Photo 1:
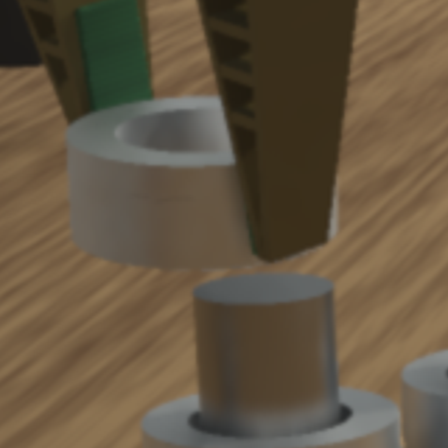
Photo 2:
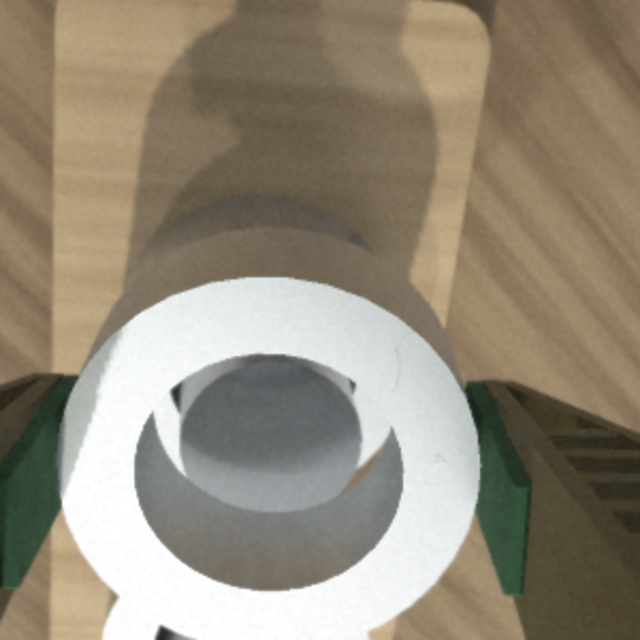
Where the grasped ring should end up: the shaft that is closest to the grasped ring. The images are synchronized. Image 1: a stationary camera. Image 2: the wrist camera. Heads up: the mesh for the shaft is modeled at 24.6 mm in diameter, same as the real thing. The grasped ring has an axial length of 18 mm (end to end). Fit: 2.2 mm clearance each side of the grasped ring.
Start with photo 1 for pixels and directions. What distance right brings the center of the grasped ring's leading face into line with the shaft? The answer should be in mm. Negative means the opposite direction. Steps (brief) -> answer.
Leading end at [204, 231], shaft at [263, 288]
Gap along the axis ≈ 11.7 mm
Pushed straight on, it lands at [208, 299]
Its miss has a component of 55.2 px left
Scale that way ≈ 5.83 px/mm
Offset = 55.2 / 5.83 = 9.5 mm
Answer: 9.5

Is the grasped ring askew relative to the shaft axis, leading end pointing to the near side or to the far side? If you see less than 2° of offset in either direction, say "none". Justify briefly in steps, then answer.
If it were straight, the grasped ring would be seen about 79° from end-on
It's seen about 74° from end-on
Its tail end leans 79 - 74 = 5° to the near side, so its leading end points to the far side
Answer: Far side

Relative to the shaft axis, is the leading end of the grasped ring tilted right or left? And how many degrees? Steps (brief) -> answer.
Leading end at [204, 231]
10 mm back along its center line: [202, 174]
If it were straight, that would be at [201, 173]
The difference has a component of 1.4 px right
At about 5.94 px/mm, that's 1.4 / 5.94 = 0.2 mm
Its tail end leans asin(0.2 / 10) = 1° that way, so its leading end points left
Answer: 1° left

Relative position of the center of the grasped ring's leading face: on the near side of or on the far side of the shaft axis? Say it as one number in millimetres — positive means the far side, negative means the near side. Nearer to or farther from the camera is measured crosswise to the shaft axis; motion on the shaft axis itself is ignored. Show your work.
Photo 1: leading end at [204, 231], shaft at [263, 288]
Photo 2: leading end at [273, 408], shaft at [271, 445]
Let g be the gap along the axis, d the offset away from photo 1's camera, and s the offset to the right in photo 1
s ≈ -9.5 mm
In photo 1 it looks 10.0 mm out along the axis: 0.98 g + 0.22 d = 10.0
In photo 2 it looks 0.8 mm across the axis (right is positive): 0.79 d - 0.61 s = 0.8
Solving: g = 11.6 mm, d = -6.3 mm
Answer: -6.3
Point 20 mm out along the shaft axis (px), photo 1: [257, 173]
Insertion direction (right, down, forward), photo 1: [0.04, 0.95, 0.31]
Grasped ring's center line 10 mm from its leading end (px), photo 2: [270, 445]
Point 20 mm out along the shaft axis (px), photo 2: [280, 525]
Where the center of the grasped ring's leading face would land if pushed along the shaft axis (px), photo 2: [268, 367]

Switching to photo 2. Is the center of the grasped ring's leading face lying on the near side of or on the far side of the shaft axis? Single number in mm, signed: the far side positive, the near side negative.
-11.4
